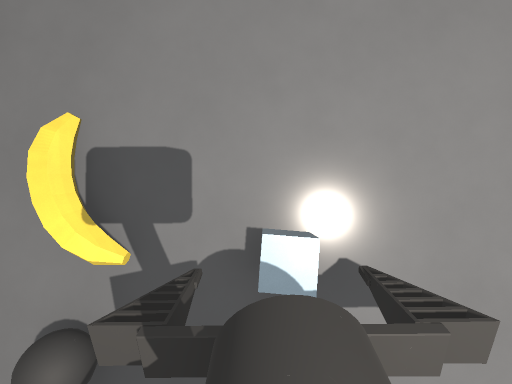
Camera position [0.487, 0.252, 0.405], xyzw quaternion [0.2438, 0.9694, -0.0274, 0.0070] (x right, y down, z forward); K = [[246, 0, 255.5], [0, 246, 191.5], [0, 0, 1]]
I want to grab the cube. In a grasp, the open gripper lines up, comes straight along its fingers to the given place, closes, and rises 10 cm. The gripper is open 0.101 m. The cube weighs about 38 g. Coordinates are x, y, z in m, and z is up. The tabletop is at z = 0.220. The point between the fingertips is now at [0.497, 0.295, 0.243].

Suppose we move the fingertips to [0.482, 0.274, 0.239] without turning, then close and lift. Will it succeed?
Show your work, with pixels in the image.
Open fingertips: [208, 230] and [360, 227]
Their height above the table: 0.019 m
Way in: clear.
The fingers overlap it by 0.017 m from their tips.
Width at the pads: 0.034 m
Once gripped, the pads press on it head-on.
Weight: about 38 g
Center of mass: [286, 258]
The pads can hold that.
Answer: Yes
